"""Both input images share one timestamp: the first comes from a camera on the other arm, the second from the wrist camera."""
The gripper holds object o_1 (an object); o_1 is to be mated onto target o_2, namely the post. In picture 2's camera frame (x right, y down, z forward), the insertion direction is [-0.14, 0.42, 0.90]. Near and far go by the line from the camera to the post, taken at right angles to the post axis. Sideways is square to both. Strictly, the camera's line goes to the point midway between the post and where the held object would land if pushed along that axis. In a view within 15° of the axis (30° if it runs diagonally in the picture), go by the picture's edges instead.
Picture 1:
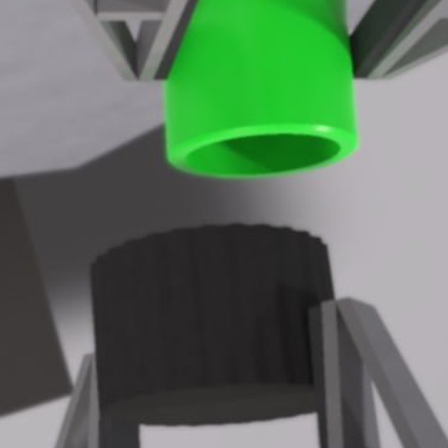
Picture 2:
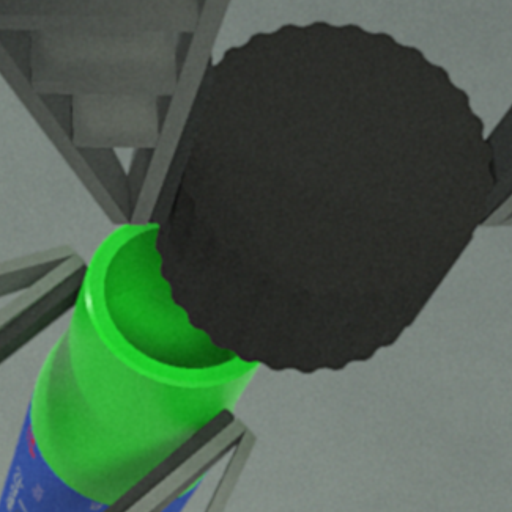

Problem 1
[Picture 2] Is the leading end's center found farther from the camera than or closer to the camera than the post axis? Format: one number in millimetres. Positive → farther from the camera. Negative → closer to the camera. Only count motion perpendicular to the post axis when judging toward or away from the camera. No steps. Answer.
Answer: 4.4
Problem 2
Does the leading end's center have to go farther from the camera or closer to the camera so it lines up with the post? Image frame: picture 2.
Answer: Closer
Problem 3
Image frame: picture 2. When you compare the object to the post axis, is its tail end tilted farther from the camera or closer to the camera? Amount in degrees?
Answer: Closer, 7 degrees
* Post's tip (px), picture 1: (261, 155)
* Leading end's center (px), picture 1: (206, 262)
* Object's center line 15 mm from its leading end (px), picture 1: (218, 374)
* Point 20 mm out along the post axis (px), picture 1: (272, 309)
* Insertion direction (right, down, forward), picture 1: [-0.01, -0.98, 0.21]
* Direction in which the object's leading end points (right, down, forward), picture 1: [-0.03, -0.94, 0.34]
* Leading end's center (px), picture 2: (294, 244)
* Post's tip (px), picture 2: (184, 295)
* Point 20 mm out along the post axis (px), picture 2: (228, 202)
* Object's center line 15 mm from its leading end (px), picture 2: (325, 175)
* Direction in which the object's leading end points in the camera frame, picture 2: [-0.03, 0.35, 0.94]
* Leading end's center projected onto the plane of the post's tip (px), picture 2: (261, 300)
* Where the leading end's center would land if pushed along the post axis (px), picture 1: (201, 170)
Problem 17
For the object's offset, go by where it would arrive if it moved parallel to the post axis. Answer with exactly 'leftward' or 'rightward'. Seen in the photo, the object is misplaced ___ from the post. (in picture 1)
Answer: leftward
